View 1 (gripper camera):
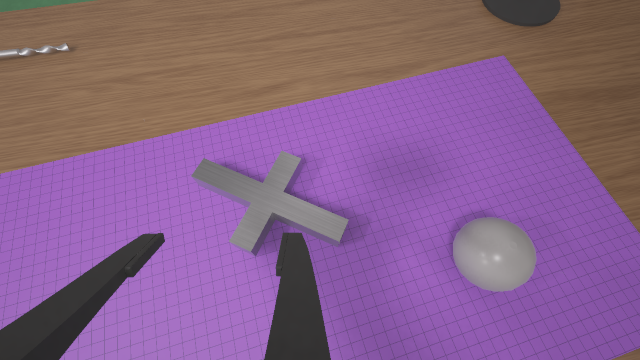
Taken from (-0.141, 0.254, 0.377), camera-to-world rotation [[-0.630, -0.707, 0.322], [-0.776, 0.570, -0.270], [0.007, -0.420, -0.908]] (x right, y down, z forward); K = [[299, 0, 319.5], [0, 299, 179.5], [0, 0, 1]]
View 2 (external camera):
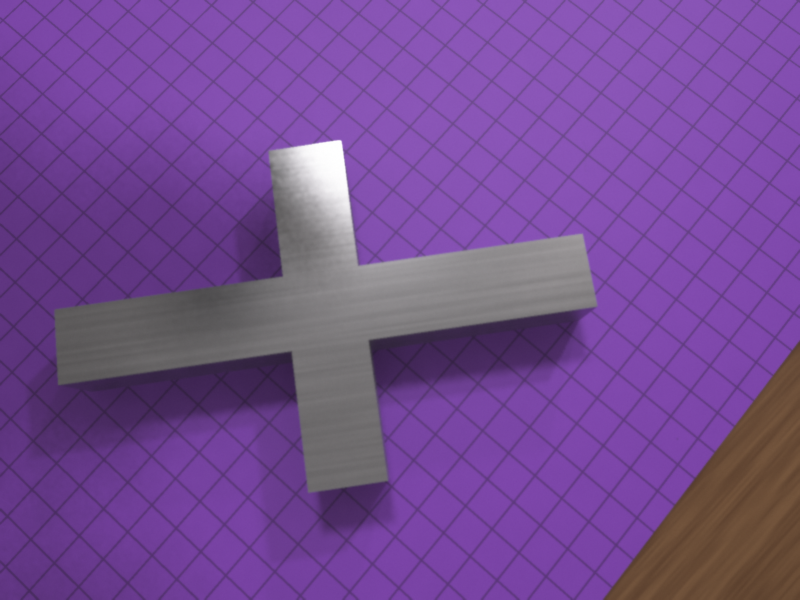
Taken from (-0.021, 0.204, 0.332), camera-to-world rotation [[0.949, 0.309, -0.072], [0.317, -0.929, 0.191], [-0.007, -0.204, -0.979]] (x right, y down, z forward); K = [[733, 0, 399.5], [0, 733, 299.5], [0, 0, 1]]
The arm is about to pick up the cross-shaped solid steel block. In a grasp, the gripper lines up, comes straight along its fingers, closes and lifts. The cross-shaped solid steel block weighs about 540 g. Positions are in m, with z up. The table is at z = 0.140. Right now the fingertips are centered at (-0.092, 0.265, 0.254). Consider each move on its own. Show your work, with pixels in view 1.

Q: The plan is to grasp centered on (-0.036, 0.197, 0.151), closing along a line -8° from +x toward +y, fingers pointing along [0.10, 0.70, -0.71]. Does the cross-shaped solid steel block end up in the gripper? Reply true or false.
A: Open fingertips: (278, 144) and (306, 188)
Their height above the table: 0.011 m
Way in: clear.
The fingers overlap it by 0.012 m from their tips.
They meet a corner or a slope.
That's too steep for friction to hold.
Answer: false

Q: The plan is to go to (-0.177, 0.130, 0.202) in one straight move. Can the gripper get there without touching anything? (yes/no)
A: Path of the gripper's tip: (224, 236) to (516, 226)
Height above the table: 0.114 m to 0.062 m
Nothing is in the way.
Answer: yes
